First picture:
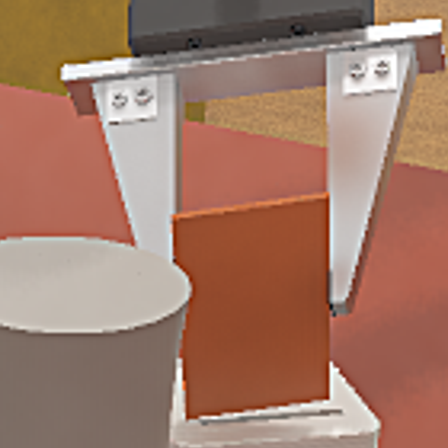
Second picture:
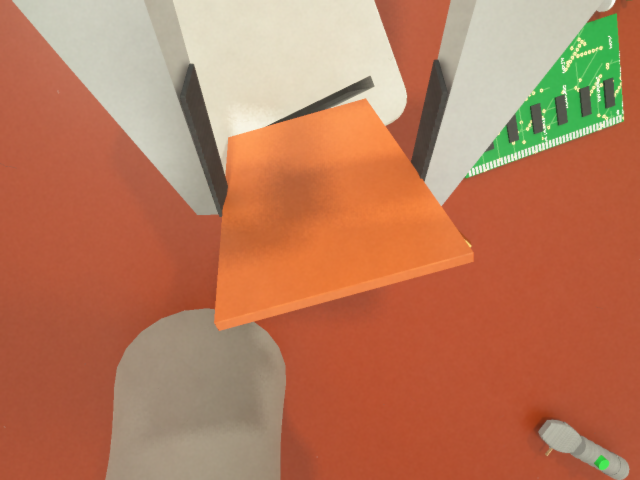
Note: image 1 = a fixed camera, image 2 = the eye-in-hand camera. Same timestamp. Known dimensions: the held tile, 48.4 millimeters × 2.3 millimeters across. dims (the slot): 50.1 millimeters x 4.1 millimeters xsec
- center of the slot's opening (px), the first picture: (271, 417)
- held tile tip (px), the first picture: (256, 408)
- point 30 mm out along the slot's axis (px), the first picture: (278, 334)
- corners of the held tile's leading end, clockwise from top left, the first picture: (184, 415), (327, 395), (328, 400), (186, 420)
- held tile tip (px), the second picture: (297, 120)
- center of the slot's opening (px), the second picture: (309, 111)
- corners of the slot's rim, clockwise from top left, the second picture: (242, 137), (370, 75), (374, 86), (247, 148)
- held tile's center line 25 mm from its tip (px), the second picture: (305, 151)
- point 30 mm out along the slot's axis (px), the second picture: (329, 110)
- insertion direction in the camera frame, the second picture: [-0.21, -0.27, 0.94]
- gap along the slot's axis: 4 mm
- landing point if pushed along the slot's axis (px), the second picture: (295, 120)
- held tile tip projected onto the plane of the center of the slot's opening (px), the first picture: (255, 419)

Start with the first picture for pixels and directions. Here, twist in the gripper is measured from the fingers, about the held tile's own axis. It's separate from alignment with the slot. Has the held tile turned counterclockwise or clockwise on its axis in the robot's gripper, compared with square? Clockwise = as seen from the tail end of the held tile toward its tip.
counterclockwise

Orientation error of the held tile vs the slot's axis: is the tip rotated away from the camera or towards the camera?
away

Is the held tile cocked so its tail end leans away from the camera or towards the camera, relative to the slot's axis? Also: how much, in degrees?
20 degrees towards

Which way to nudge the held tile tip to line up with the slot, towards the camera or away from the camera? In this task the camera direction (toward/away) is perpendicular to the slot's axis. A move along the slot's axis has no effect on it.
away

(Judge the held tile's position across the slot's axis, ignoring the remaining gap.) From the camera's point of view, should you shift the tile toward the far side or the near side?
The far side

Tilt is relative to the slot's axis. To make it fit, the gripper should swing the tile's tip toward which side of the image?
Left

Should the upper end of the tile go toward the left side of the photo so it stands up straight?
No

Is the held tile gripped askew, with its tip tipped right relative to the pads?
no

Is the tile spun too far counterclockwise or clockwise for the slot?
Clockwise

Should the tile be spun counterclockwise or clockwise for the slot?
Counterclockwise

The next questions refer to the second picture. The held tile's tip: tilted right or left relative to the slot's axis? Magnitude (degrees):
3 degrees right

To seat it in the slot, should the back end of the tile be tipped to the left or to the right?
right
